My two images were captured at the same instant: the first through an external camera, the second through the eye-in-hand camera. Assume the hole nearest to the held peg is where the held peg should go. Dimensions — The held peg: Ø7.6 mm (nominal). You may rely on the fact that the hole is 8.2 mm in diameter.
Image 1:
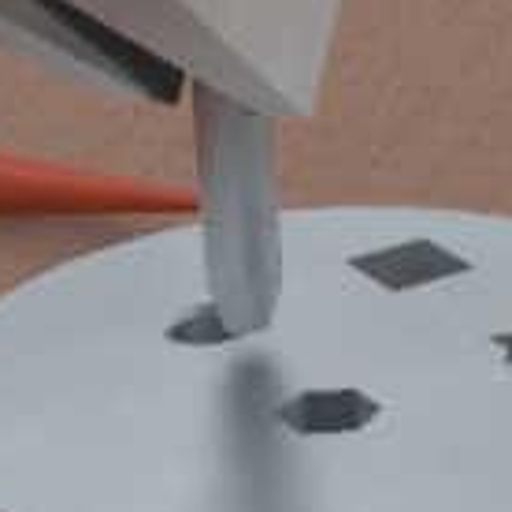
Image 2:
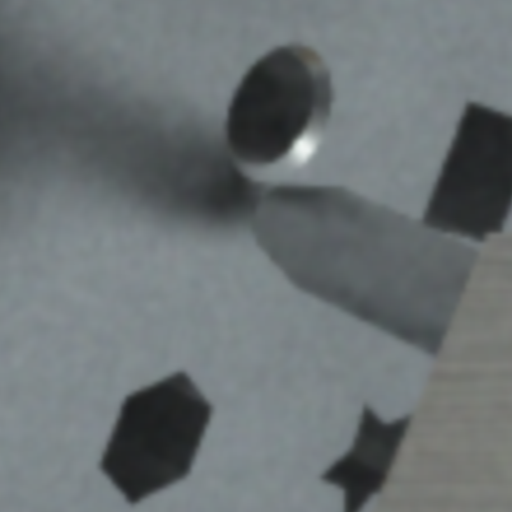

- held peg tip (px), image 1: (247, 324)
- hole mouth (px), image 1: (207, 323)
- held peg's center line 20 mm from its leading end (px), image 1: (234, 134)
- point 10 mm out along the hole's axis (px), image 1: (200, 232)
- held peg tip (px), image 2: (278, 216)
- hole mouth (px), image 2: (280, 113)
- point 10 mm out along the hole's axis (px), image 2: (384, 160)
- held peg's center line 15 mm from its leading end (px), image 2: (437, 293)
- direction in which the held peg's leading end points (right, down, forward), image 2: [-0.79, -0.36, 0.50]
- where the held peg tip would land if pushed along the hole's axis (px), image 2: (256, 206)
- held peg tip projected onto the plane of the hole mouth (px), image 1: (249, 343)
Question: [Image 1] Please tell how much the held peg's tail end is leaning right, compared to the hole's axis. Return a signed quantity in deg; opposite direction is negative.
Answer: 0.0
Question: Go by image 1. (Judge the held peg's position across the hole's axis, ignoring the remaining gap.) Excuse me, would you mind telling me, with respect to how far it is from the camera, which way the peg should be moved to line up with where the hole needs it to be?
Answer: Farther from the camera
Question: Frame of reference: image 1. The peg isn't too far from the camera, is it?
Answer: No, it isn't.
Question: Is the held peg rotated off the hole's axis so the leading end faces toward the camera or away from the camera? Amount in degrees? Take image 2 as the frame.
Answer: 0.0°
